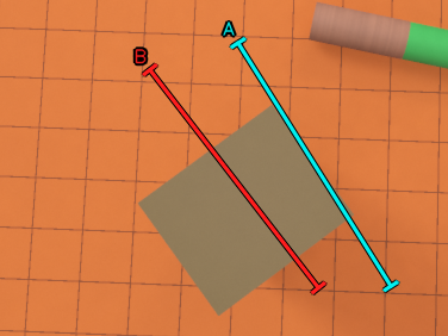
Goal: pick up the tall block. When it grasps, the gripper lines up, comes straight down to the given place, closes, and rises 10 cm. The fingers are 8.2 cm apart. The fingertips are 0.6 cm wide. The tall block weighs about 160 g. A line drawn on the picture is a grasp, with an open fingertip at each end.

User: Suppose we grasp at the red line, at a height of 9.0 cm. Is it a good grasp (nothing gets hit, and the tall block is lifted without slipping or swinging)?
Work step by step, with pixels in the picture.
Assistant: Open fingertips: [149, 69] and [318, 287]
Way in: clear.
The fingers overlap it by 3.1 cm from their tips.
Width at the pads: 3.7 cm
Once gripped, the pads press on it head-on.
Weight: about 160 g
Center of mass: [256, 205], 0.3 cm horizontally from the middle of where it's gripped
The pads can hold that.
Answer: Yes
